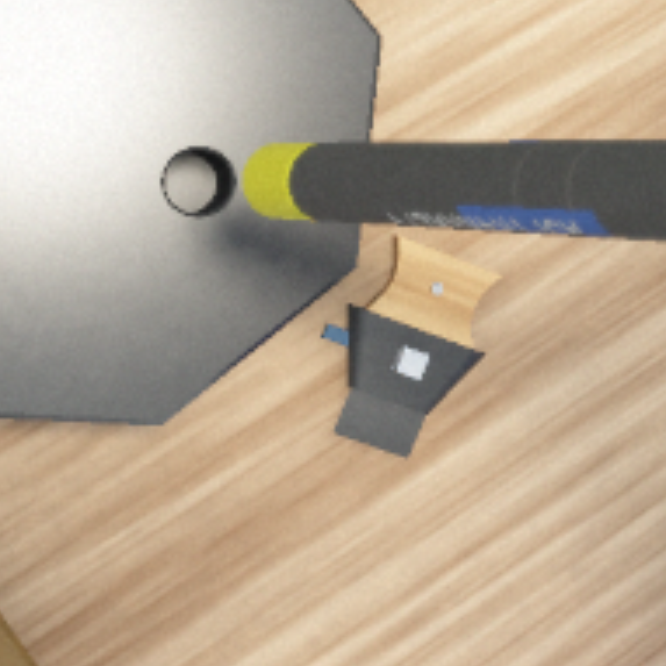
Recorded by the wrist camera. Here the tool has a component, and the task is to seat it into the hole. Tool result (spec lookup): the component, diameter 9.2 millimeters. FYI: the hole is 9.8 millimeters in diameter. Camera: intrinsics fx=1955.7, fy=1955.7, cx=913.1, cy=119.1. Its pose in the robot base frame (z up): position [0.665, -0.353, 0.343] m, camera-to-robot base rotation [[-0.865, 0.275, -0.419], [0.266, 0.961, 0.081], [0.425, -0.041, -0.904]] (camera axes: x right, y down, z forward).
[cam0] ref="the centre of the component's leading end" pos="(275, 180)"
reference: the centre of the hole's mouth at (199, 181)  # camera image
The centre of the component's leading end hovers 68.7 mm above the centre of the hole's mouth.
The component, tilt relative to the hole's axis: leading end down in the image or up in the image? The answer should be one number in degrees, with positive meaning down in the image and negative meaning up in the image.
-1
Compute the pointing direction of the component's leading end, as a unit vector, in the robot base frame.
[0.26, -0.10, -0.96]
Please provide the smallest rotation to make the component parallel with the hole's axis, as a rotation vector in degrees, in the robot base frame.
[6, 15, 0]
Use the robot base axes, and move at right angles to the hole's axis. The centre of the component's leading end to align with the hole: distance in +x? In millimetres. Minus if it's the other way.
2
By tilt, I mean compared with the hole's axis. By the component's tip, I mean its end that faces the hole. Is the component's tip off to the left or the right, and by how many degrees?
The left, 16°
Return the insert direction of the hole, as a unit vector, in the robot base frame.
[0.00, 0.00, -1.00]
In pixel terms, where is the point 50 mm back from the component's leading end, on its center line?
(477, 185)
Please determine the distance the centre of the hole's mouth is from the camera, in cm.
31.8 cm
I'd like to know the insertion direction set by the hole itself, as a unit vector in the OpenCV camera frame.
[-0.42, 0.04, 0.90]
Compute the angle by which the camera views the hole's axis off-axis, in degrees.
5 degrees
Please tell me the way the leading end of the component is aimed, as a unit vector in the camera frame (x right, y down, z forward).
[-0.66, 0.01, 0.75]
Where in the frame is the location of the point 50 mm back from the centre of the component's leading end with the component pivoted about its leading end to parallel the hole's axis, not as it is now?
(341, 173)
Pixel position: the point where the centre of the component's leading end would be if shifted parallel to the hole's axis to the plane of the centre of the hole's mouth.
(217, 186)
